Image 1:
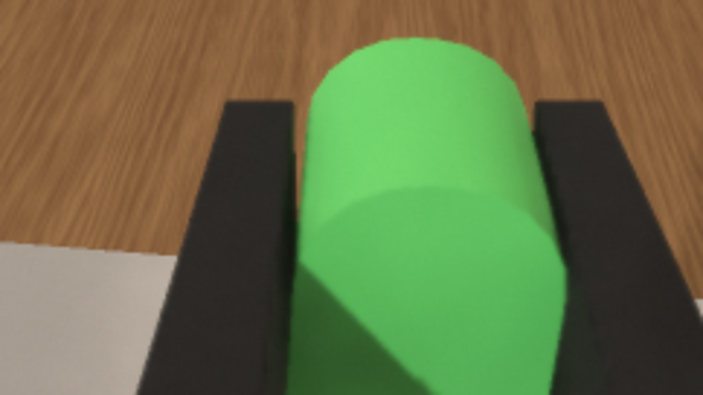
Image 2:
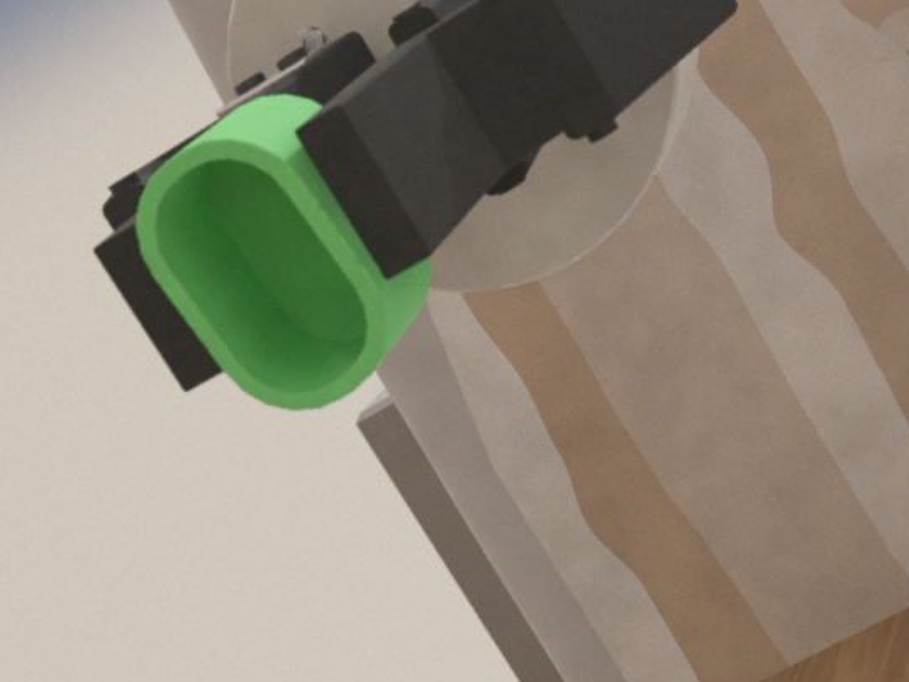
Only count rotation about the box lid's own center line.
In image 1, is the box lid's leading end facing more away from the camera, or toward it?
Away
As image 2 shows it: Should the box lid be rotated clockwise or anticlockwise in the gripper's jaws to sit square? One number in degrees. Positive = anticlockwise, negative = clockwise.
-4
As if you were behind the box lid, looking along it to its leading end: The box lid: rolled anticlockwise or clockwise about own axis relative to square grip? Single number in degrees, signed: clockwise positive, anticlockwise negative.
4
